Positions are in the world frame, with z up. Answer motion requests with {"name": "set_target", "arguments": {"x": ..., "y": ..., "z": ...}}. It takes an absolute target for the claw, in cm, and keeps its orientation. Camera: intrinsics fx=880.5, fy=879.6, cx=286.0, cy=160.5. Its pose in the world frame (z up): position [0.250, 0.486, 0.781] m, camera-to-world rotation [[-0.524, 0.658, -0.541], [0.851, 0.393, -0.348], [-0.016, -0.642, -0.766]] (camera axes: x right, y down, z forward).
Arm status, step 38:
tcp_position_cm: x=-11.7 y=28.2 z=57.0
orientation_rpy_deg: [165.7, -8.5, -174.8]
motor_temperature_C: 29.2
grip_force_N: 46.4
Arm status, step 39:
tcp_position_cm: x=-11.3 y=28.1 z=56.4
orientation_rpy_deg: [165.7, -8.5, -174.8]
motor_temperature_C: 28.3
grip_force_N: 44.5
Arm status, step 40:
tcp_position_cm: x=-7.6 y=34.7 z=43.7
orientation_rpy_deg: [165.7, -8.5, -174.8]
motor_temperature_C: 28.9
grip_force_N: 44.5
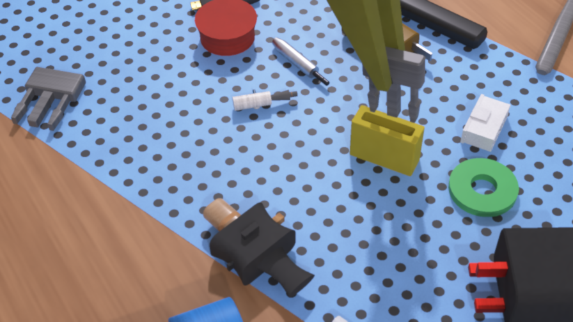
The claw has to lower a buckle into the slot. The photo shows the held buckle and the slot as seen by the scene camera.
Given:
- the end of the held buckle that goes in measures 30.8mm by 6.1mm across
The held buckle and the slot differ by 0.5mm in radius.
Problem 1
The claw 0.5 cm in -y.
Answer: {"name": "set_target", "arguments": {"x": -7.6, "y": 34.2, "z": 43.7}}

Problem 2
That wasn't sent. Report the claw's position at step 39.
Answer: x=-11.3 y=28.1 z=56.4

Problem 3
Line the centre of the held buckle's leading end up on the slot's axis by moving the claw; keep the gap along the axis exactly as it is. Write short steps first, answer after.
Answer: Now at x=-7.6 y=34.7 z=43.7
Move by x=0.3 y=-0.2 z=0.0
x: -7.6 + 0.3 = -7.3
y: 34.7 - 0.2 = 34.5
z: 43.7 + 0.0 = 43.7
Final answer: {"name": "set_target", "arguments": {"x": -7.3, "y": 34.5, "z": 43.7}}
